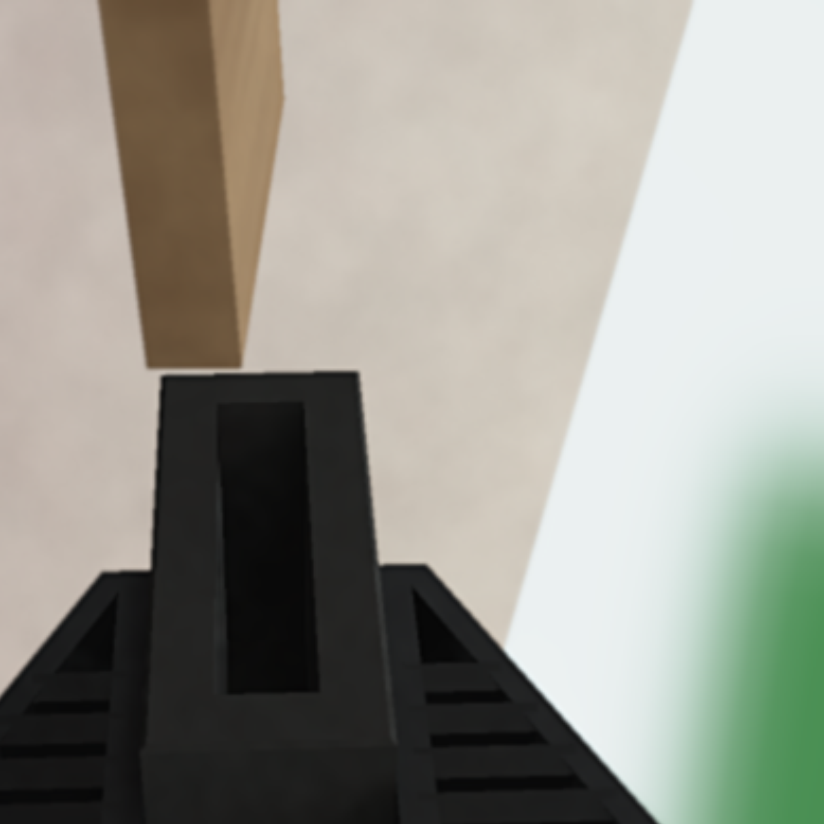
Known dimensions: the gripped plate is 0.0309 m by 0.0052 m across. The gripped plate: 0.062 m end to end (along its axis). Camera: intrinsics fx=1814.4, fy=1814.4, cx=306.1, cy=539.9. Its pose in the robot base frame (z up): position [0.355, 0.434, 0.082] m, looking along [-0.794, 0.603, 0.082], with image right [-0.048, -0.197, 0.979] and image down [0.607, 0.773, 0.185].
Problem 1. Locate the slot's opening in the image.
(263, 533)
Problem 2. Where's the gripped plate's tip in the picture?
(222, 223)
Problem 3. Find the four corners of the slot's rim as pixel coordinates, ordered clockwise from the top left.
(217, 403), (304, 401), (320, 692), (214, 695)
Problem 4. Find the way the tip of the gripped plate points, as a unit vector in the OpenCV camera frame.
[0.05, 0.76, 0.65]
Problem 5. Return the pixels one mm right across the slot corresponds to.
14.2
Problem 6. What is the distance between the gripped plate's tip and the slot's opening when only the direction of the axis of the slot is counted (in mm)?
26.1 mm
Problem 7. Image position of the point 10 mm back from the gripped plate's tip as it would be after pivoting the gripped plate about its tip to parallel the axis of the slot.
(217, 65)
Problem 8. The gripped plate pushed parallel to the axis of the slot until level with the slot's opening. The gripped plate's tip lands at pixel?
(235, 559)
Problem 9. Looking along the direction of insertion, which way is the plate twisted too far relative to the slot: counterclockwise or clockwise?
clockwise
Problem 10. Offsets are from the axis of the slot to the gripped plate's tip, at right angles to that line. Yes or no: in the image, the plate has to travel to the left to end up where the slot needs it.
No
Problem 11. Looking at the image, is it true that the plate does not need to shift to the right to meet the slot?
No
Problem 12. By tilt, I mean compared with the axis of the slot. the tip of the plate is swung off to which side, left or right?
right
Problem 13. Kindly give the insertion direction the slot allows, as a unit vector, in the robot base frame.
[-0.03, 0.98, 0.20]
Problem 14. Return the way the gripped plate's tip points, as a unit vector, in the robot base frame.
[-0.05, 0.97, 0.24]
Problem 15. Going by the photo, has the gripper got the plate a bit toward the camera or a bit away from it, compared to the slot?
A bit toward the camera, 2.7 mm.
